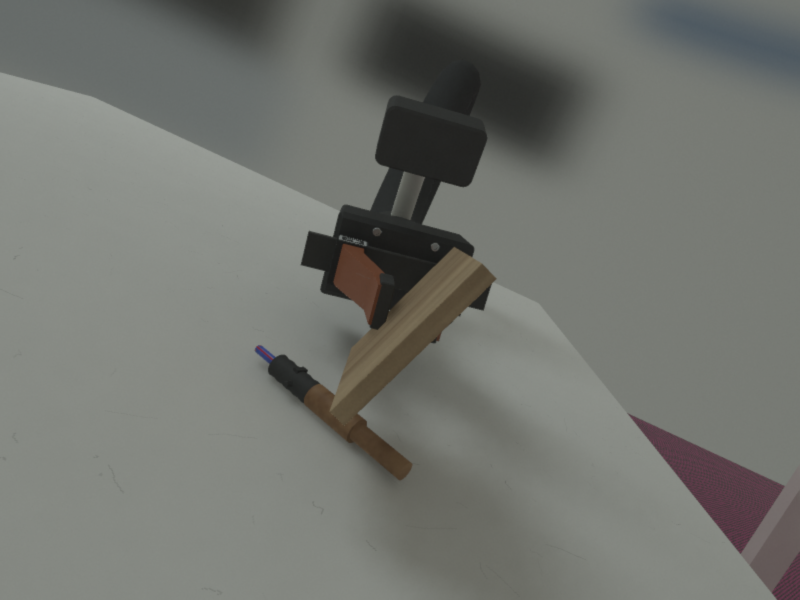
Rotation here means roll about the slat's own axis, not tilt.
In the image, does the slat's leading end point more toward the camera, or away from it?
Toward
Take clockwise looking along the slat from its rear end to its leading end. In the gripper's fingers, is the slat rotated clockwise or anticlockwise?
Anticlockwise
